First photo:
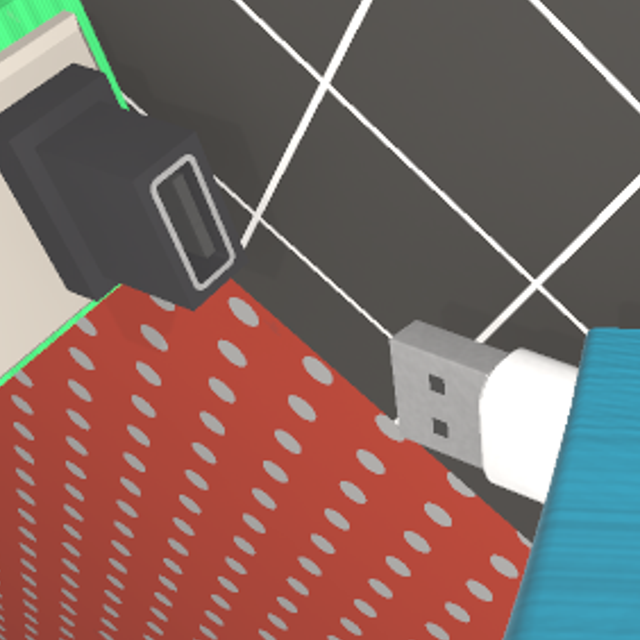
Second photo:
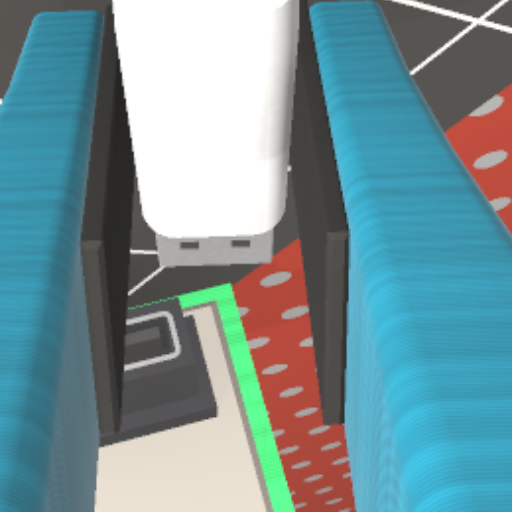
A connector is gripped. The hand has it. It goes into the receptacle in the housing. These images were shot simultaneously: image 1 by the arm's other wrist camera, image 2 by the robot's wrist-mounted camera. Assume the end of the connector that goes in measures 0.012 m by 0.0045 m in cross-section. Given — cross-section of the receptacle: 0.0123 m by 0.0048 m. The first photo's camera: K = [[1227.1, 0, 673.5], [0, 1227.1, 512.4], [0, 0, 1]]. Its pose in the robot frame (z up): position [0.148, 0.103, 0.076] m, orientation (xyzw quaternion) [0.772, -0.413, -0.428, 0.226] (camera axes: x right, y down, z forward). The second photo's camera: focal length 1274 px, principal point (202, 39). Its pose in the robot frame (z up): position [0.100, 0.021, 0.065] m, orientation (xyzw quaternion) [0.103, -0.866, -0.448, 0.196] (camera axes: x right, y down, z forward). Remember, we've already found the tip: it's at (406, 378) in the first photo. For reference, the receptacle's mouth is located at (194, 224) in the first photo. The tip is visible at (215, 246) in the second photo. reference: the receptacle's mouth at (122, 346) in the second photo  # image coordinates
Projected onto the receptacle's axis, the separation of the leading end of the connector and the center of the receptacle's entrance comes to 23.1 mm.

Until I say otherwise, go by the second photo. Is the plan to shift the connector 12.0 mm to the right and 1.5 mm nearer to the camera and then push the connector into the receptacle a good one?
No. That move goes the wrong way. Turn the connector 13 deg anticlockwise, as seen from its back end. Move the connector 12.0 mm to the left and 1.5 mm nearer to the camera. Then guide it straight in.
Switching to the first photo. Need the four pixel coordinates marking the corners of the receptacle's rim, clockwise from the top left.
(154, 186), (189, 159), (231, 258), (199, 286)
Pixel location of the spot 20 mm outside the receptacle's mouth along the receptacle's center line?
(351, 279)
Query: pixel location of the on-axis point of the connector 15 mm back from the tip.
(530, 425)
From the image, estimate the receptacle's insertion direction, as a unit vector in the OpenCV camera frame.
[-0.88, -0.34, 0.33]
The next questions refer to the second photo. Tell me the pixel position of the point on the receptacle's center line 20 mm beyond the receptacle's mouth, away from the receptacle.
(108, 285)
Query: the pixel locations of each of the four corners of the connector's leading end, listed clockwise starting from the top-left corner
(159, 228), (269, 224), (272, 263), (159, 267)
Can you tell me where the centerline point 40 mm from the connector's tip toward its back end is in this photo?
(208, 50)
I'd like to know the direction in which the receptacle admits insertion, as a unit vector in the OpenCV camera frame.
[0.02, 0.53, 0.85]
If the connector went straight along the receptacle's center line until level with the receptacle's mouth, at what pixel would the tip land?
(217, 320)
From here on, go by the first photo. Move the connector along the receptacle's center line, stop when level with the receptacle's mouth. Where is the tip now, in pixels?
(235, 313)
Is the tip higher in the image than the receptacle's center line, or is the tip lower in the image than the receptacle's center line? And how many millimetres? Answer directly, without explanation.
lower, 7.3 mm
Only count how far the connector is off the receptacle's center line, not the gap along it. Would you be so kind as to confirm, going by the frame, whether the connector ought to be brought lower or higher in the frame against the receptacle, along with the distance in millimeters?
Higher, 7.3 mm
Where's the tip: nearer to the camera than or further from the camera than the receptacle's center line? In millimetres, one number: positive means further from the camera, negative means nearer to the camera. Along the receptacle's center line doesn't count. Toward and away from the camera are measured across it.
9.6
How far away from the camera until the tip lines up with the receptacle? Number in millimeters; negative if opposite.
-9.6
